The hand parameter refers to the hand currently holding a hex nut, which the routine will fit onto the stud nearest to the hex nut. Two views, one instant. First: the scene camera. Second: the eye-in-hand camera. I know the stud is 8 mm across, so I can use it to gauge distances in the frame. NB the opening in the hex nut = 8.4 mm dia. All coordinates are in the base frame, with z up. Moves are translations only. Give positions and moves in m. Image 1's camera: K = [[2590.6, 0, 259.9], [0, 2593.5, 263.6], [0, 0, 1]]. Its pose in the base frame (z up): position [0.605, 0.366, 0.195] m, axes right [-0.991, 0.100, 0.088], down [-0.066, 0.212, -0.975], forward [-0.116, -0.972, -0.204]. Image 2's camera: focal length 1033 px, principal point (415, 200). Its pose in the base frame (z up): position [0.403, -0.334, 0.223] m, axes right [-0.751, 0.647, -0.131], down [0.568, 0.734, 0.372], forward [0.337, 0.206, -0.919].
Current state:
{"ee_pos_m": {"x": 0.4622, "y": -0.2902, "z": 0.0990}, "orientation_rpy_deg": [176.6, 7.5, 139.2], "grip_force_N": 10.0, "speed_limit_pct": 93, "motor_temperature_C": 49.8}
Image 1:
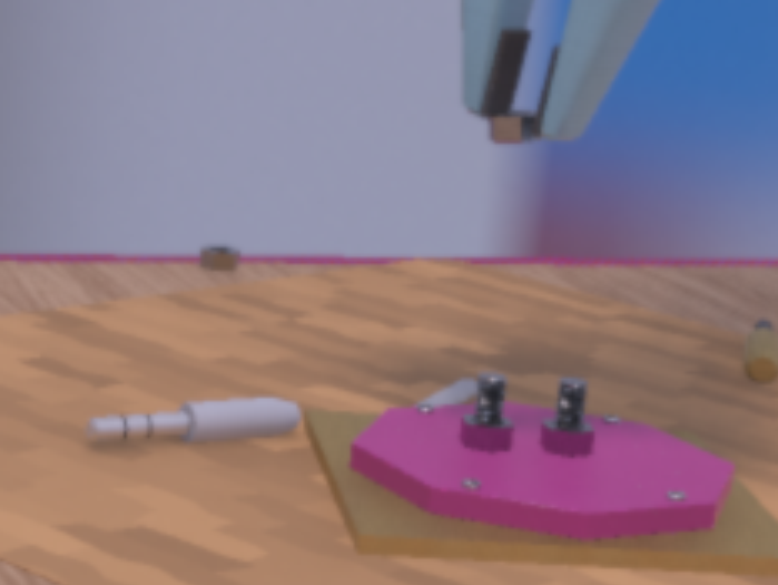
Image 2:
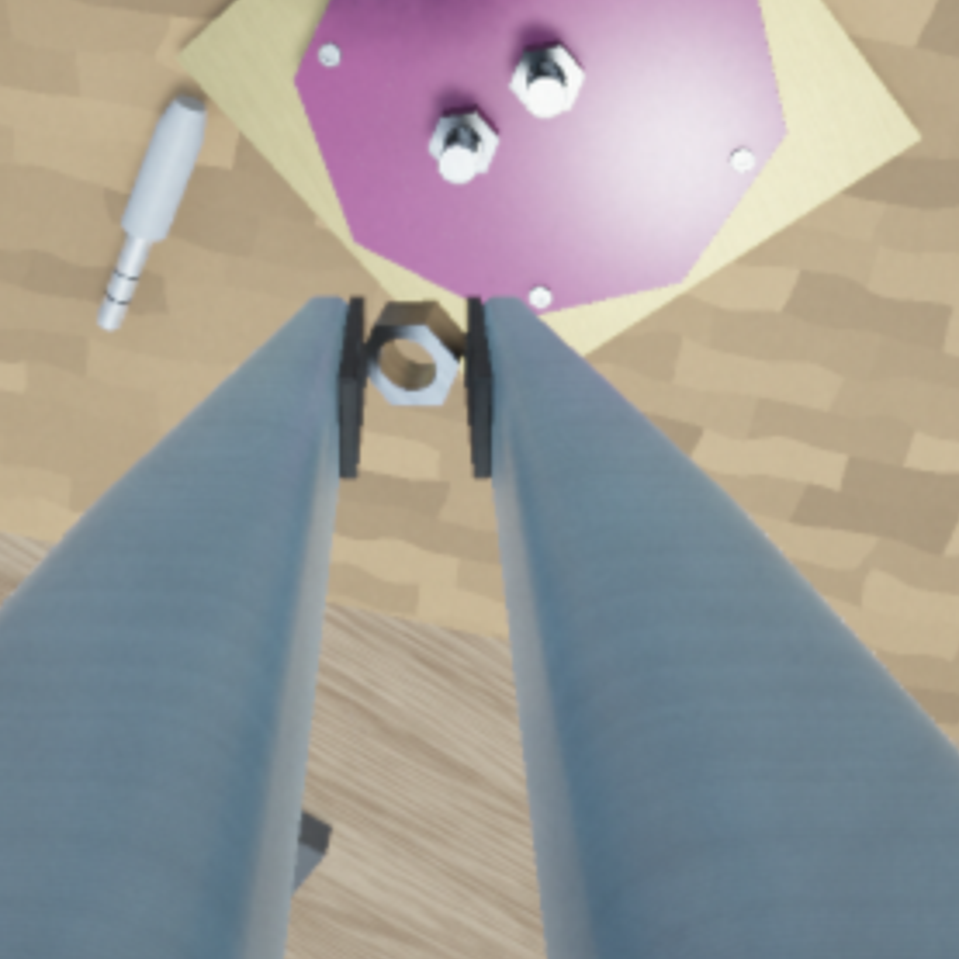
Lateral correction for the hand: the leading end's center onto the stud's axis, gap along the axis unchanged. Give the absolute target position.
{"x": 0.4609, "y": -0.2930, "z": 0.0990}
